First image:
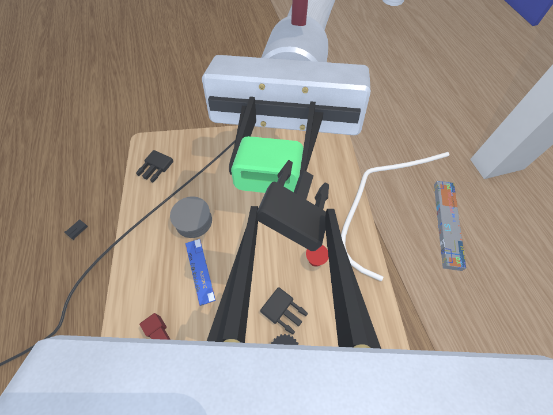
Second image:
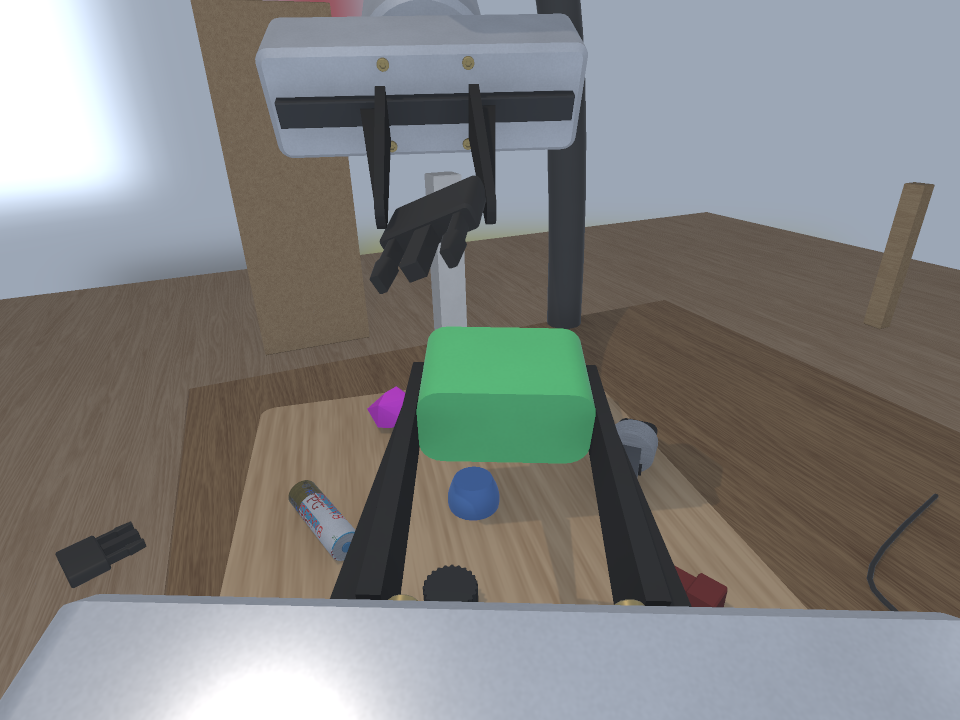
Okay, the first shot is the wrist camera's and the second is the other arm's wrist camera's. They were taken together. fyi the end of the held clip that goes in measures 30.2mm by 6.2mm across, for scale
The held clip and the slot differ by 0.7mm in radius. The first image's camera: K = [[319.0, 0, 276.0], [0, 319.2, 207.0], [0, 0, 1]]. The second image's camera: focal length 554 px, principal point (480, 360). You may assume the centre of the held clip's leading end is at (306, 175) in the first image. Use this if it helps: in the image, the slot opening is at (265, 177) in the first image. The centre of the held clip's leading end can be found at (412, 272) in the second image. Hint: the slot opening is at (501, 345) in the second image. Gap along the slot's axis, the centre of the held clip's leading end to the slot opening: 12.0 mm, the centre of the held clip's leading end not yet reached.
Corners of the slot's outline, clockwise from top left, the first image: (240, 170), (289, 175), (289, 184), (241, 179)
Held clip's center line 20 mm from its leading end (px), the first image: (298, 198)
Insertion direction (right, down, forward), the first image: [0.15, -0.75, 0.64]
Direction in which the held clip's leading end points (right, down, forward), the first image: [0.26, -0.67, 0.69]
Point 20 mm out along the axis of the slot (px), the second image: (501, 309)
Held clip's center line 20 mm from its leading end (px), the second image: (426, 237)
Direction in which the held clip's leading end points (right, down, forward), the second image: [-0.13, 0.67, -0.73]
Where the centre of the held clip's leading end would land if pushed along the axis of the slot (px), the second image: (407, 293)
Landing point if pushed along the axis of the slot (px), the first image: (308, 161)
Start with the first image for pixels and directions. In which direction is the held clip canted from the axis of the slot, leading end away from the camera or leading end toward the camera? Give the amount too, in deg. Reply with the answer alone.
5° away
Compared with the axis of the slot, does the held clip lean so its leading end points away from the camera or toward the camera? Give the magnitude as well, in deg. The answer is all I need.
5° away
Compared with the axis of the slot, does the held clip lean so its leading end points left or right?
Right
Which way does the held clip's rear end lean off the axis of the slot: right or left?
Left
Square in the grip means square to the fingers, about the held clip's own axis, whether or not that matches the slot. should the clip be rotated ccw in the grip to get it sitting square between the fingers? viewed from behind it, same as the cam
yes
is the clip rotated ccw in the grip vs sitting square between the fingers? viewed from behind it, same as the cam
no
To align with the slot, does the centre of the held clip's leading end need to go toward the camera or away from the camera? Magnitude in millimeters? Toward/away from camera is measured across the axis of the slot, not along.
19.9 mm away
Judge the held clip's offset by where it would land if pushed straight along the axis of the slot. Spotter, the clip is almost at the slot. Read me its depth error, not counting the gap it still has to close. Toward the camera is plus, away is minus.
+19.9 mm
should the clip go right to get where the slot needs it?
no
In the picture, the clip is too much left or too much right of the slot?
Too much right
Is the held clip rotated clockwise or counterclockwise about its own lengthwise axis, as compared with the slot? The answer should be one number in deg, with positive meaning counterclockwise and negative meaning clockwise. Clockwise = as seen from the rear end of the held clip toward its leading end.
-27
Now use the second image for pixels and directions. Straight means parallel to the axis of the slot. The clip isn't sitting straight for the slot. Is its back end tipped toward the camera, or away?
Toward
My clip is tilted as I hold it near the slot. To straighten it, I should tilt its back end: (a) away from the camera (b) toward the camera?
a
